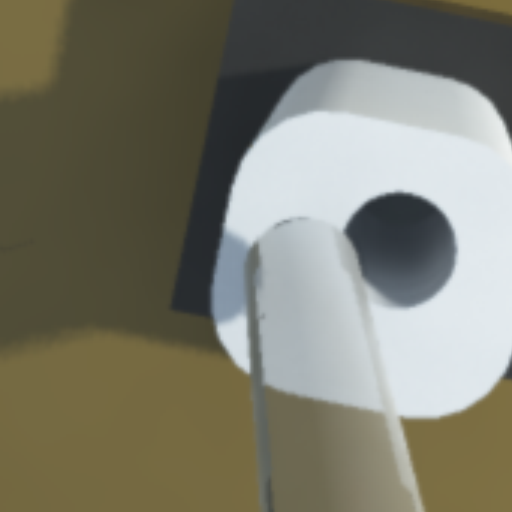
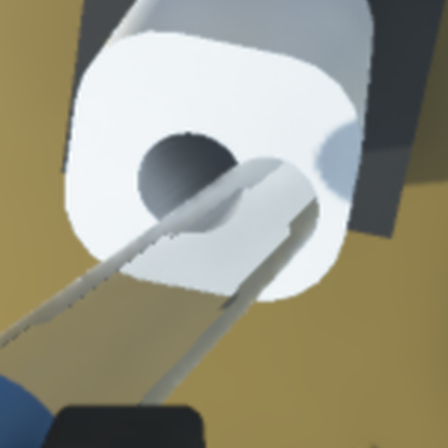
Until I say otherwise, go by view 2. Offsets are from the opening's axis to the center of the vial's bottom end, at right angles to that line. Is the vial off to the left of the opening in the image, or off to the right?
It's off to the right.
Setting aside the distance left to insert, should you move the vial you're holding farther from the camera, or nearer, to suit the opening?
Farther
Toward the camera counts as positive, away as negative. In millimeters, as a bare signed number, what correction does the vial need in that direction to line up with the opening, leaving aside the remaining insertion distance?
-3.9
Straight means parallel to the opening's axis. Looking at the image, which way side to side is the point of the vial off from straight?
Right
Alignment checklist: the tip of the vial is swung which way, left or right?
right
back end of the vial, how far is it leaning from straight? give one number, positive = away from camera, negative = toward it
-6°
